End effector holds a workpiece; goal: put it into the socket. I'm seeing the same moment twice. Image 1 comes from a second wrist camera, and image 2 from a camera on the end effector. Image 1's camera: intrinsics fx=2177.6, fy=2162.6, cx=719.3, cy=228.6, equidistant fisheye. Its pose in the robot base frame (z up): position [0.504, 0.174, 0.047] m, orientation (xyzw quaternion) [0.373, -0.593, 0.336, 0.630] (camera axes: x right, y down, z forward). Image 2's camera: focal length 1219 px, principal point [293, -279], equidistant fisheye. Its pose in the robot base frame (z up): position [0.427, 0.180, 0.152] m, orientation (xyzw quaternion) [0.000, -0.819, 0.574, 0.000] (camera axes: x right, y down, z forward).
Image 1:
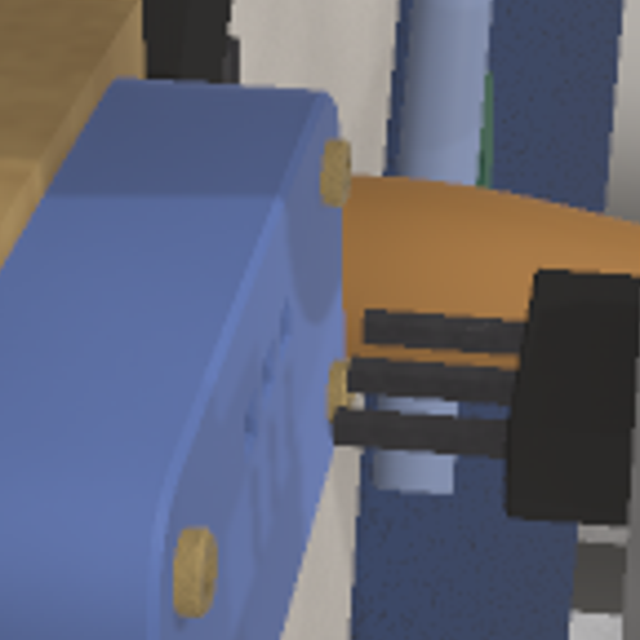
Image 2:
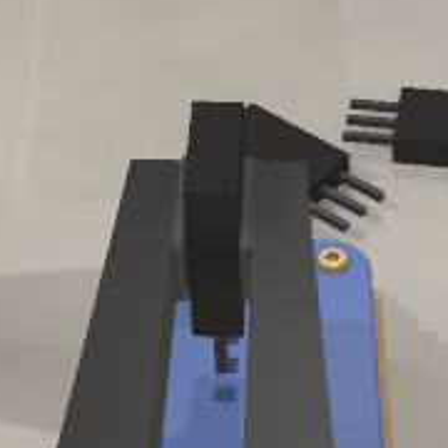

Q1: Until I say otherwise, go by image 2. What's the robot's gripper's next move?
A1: It's lined up and straight, so slide it straight in.

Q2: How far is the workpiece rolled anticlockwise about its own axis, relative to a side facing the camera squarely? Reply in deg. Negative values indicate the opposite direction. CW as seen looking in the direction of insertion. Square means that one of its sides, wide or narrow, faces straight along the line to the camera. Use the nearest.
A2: -5

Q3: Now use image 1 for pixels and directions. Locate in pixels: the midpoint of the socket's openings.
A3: [268, 375]

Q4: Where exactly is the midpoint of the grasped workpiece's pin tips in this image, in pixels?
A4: [349, 374]

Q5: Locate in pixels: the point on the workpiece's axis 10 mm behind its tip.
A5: [526, 388]

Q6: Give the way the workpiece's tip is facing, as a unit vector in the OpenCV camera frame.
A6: [-1.00, -0.07, -0.02]

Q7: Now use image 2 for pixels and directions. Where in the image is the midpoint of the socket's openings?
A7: [227, 364]

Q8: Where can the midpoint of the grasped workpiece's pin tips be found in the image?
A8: [224, 339]

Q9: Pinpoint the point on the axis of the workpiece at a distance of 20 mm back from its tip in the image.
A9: [218, 231]

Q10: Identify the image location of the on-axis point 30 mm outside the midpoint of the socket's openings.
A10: [218, 201]

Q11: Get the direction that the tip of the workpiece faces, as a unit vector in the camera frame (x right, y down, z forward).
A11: [0.00, 0.94, 0.34]

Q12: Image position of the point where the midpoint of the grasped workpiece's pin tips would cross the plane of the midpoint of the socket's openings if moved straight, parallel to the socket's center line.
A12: [225, 361]

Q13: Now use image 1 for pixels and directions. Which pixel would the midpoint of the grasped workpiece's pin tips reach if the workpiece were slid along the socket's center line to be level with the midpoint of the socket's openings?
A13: [269, 367]
